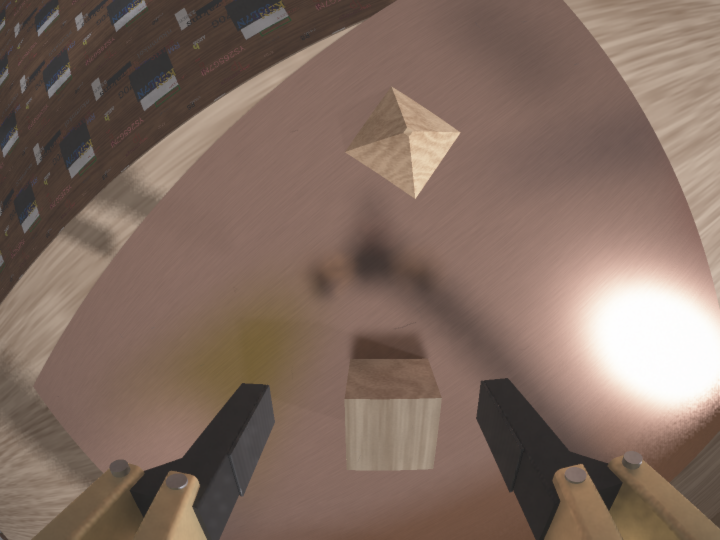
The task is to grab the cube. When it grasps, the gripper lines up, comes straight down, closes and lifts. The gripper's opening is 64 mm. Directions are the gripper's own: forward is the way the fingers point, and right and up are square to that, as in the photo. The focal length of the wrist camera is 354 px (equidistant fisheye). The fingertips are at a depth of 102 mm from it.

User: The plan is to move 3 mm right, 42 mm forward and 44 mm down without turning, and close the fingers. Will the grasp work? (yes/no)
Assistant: yes

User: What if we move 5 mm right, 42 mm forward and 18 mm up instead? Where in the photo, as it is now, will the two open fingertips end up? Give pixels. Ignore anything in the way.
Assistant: (307, 311) and (465, 307)

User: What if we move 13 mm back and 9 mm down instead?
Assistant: (265, 451) and (485, 447)

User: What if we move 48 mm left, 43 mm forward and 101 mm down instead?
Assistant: (235, 503) and (346, 513)

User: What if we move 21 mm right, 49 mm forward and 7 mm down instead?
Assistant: (350, 359) and (492, 353)

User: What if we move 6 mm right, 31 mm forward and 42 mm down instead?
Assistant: (316, 448) and (463, 444)

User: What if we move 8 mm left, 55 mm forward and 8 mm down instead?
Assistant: (287, 355) and (426, 354)
